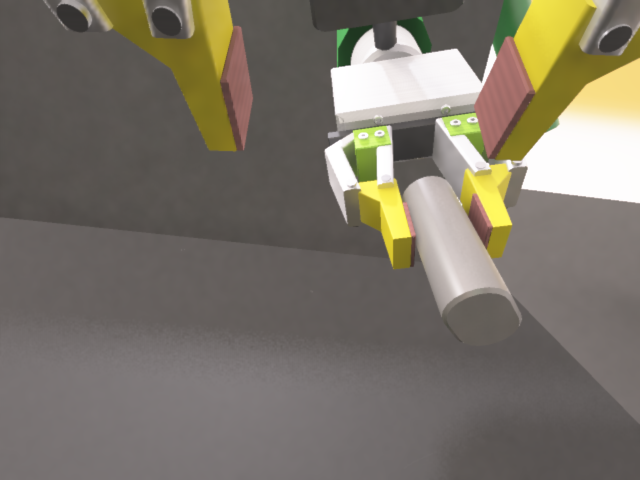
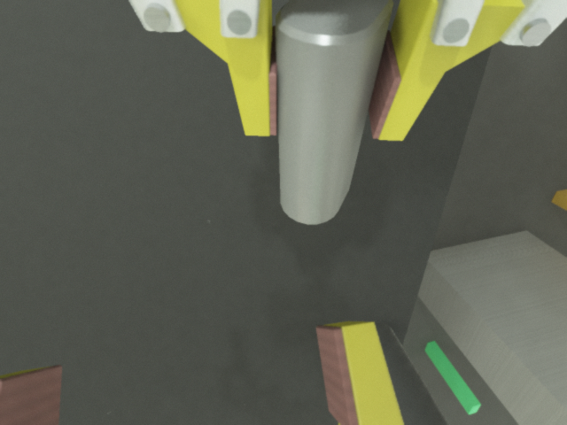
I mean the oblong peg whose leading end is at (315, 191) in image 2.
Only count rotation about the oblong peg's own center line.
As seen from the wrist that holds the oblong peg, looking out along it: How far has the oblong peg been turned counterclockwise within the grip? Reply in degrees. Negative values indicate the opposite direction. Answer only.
-26
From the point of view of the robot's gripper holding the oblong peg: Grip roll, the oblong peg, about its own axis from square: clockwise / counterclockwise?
clockwise
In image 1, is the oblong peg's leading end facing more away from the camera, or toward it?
toward
